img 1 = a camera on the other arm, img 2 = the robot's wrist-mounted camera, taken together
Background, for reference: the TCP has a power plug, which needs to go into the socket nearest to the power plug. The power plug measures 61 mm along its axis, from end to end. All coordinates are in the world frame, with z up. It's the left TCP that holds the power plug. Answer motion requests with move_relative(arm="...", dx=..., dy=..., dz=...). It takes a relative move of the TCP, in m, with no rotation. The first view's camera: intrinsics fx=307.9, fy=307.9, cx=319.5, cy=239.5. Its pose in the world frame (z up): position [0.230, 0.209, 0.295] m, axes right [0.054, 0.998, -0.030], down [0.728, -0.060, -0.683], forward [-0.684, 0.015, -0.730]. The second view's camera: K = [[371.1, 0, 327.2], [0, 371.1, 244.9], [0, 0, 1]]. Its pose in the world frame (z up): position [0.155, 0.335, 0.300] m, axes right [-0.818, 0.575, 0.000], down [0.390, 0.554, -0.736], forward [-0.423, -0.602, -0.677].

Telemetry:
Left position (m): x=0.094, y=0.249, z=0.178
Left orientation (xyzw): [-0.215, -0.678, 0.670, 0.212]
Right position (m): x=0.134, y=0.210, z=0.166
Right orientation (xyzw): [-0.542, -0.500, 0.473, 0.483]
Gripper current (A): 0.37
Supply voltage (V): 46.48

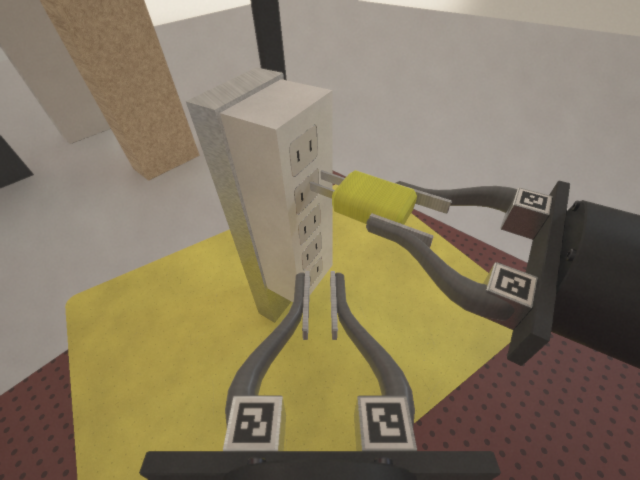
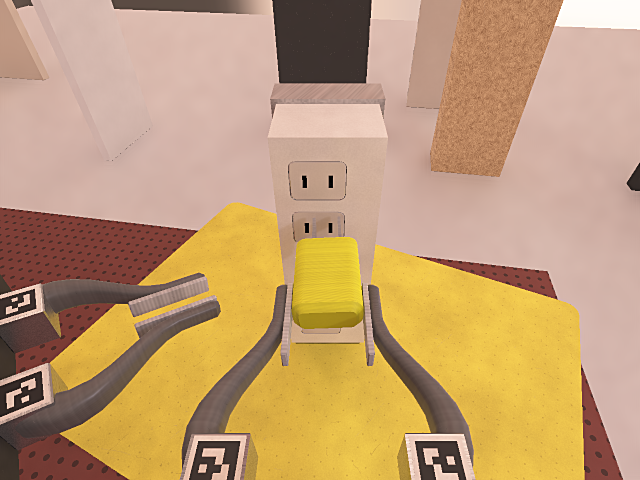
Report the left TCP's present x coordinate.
0.094
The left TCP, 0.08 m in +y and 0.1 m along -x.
move_relative(arm="left", dx=-0.100, dy=0.080, dz=0.000)
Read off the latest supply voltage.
46.48 V
